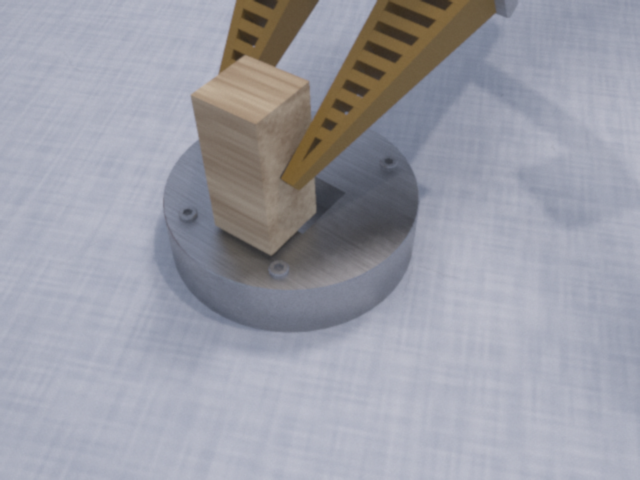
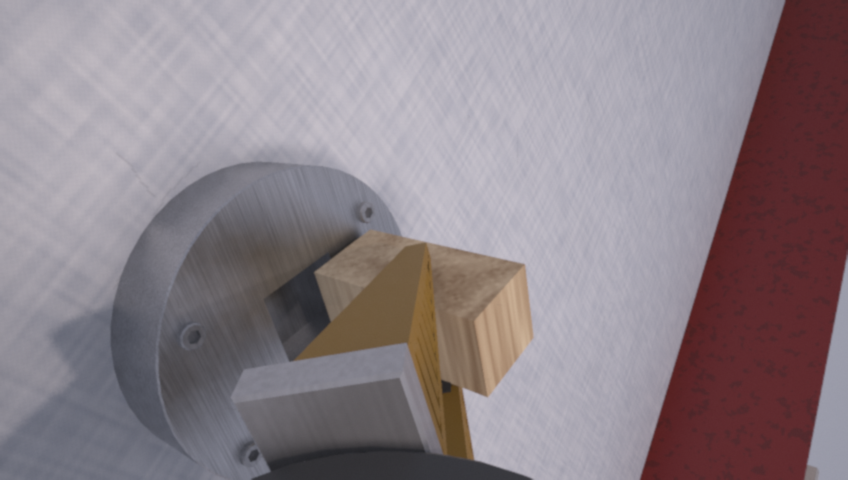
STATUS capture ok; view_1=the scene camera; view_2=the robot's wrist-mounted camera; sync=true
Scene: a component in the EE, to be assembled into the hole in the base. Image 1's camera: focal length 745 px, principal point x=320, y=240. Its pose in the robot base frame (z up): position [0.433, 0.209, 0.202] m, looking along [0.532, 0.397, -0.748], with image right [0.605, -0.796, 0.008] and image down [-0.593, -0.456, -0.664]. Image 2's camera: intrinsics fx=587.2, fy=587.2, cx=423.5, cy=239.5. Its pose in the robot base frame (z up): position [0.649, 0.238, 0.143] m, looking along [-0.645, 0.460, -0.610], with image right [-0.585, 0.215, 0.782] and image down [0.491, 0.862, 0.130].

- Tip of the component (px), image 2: x=353, y=283
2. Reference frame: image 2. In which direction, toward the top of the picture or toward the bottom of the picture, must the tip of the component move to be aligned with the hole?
Down
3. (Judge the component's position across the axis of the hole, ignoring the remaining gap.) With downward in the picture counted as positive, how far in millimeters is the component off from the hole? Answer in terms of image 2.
-10.5 mm
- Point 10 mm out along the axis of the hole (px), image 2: x=335, y=318
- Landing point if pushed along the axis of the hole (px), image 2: x=348, y=282
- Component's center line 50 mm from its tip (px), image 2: x=502, y=328
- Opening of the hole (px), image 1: x=296, y=197
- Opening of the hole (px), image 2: x=311, y=310
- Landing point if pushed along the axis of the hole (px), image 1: x=266, y=222
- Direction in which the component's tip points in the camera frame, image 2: [-0.79, -0.18, 0.59]
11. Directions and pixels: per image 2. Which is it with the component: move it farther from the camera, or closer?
Move it closer to the camera, 11.4 mm.
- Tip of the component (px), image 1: x=265, y=218
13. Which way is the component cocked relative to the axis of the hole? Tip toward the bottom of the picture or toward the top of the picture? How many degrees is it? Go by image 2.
Up, 2°
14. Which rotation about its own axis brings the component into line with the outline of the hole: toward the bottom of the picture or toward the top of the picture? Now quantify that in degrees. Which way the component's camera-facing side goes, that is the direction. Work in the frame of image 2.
Up, 1°
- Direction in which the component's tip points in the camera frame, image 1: [0.03, 0.69, 0.73]
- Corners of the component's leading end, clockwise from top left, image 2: x=314, y=272, x=370, y=229, x=387, y=293, x=336, y=338
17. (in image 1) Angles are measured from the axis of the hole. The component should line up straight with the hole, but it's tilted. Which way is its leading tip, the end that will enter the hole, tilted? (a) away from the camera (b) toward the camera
b
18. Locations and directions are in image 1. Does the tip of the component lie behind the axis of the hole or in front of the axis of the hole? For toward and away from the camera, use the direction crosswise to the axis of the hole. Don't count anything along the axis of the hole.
In front
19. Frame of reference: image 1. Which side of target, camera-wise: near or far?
Near.
